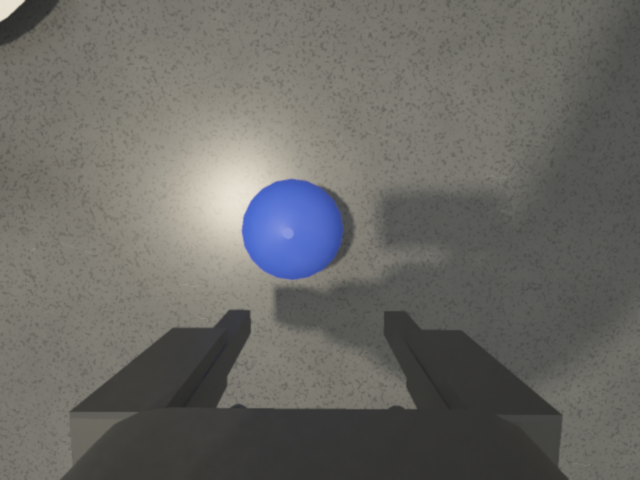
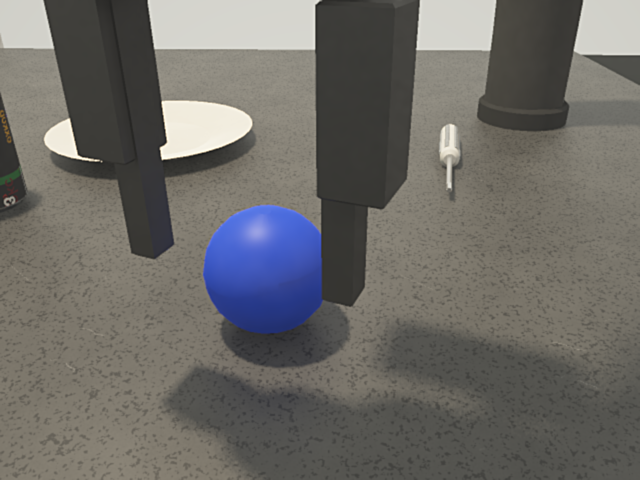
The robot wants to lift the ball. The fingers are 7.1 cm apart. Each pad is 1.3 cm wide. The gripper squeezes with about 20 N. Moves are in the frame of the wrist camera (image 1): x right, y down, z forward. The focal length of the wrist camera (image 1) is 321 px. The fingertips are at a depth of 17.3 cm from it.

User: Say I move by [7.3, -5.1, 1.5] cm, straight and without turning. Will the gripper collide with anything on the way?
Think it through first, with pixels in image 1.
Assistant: Path of the gripper's tip: [317, 321] to [442, 227]
Height above the table: 5.9 cm to 3.9 cm
After 3.7 cm, a finger hits the ball at [290, 269].
Answer: Yes.

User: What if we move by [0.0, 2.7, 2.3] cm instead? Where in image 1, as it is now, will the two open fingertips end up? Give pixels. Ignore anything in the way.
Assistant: [259, 355] and [375, 356]

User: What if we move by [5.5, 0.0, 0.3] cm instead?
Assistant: [353, 319] and [482, 320]

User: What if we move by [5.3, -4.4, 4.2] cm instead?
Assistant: [344, 238] and [449, 239]
